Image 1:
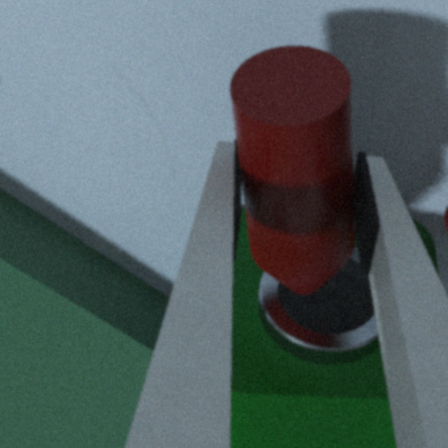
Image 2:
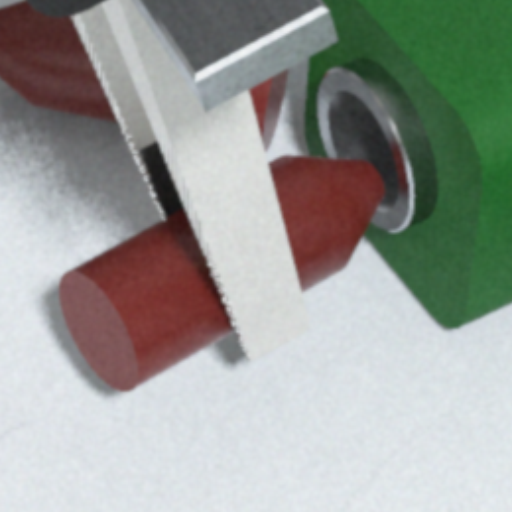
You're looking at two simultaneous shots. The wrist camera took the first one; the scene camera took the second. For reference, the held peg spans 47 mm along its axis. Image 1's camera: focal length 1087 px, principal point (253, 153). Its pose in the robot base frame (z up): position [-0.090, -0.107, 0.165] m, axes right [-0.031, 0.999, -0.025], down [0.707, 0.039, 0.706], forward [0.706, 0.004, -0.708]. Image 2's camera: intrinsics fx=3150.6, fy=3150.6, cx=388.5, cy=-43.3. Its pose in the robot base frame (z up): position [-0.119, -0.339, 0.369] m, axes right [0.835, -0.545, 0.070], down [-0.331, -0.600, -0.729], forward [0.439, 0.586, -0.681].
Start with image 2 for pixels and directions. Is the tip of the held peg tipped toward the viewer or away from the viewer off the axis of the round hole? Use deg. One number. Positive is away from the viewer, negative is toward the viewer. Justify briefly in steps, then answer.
Tip at (370, 180)
30 mm back along its center line: (201, 274)
If it were straight, that would be at (187, 259)
The difference has a component of 5.5 px toward the viewer
At about 2.59 px/mm, that's 5.5 / 2.59 = 2.1 mm
Its tail end leans asin(2.1 / 30) = 4° that way, so its tip points away from the viewer
Answer: 4
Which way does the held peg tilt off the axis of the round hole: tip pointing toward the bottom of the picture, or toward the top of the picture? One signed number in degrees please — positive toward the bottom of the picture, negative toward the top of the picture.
-5
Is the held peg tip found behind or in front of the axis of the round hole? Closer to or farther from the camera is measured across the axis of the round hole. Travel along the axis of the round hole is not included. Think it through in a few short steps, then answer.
Image 2: tip at (370, 180), round hole at (362, 151)
Image 1: tip at (305, 280), round hole at (328, 292)
Let g be the gap along the axis, d the offset away from image 2's camera, and s the offset downward in image 2
s ≈ 4.2 mm
In image 2 it looks 0.6 mm out along the axis: 0.91 g + 0.41 d = 0.6
In image 1 it looks -4.4 mm across the axis (right is positive): 0.5 d - 0.87 s = -4.4
Solving: g = 1.3 mm, d = -1.5 mm
Answer: in front
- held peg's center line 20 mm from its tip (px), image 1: (299, 206)
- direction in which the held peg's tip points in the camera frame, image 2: [0.77, -0.39, 0.50]
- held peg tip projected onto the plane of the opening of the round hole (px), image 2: (378, 176)
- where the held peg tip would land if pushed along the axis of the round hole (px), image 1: (304, 285)
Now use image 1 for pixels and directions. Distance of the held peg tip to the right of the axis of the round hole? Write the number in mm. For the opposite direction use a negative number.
-4.4
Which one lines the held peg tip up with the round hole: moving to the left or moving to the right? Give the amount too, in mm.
4.4 mm right
